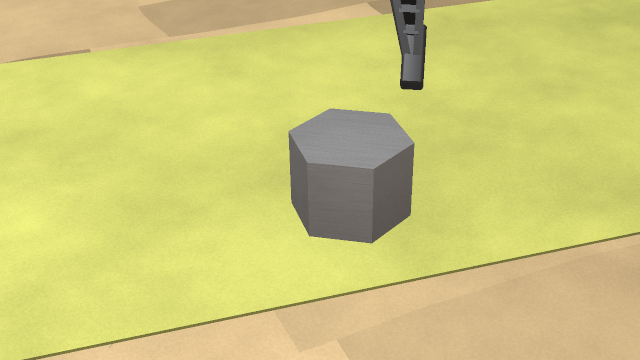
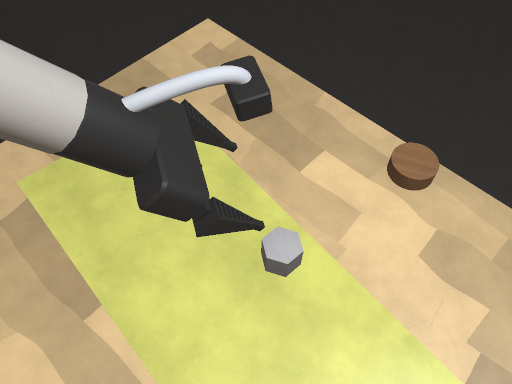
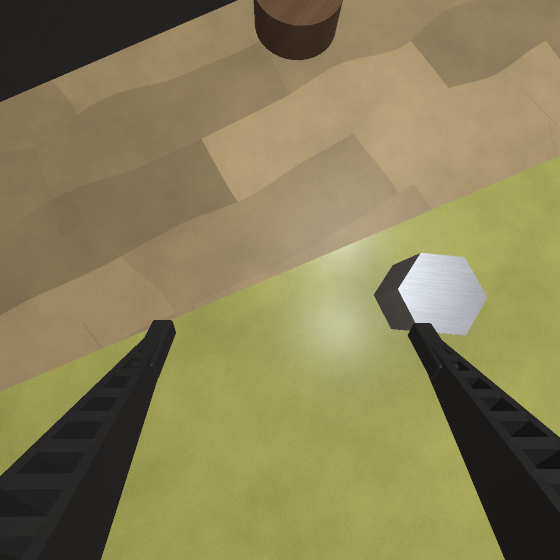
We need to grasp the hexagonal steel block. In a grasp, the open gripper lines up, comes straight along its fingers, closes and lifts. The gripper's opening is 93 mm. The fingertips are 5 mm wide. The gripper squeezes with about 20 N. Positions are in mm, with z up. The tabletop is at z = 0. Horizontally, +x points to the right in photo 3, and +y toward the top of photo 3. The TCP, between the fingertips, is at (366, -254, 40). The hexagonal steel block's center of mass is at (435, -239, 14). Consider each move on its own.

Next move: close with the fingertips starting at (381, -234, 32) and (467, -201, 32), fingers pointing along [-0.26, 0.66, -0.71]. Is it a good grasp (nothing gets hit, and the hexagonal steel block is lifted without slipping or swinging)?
No.

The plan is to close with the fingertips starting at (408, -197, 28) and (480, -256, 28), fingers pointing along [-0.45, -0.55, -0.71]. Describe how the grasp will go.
It slips out of the fingers as they lift.

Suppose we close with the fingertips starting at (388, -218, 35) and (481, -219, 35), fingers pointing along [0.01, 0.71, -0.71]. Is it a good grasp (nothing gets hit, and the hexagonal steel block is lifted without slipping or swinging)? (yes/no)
no

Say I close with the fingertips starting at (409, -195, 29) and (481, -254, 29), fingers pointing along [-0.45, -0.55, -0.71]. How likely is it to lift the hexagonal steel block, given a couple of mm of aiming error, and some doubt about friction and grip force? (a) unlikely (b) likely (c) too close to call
a

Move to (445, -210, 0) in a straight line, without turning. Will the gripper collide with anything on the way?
Yes

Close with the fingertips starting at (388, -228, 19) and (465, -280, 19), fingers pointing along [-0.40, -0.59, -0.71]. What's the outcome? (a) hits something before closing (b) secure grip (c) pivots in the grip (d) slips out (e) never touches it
b

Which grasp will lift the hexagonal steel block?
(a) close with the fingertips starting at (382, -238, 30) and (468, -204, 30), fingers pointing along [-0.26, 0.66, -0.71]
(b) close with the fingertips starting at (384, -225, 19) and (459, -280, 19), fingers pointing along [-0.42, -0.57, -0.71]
(b)

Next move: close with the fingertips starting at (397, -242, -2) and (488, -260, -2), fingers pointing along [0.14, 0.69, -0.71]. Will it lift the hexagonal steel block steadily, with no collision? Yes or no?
No

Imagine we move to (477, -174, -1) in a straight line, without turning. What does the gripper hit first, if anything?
The hexagonal steel block
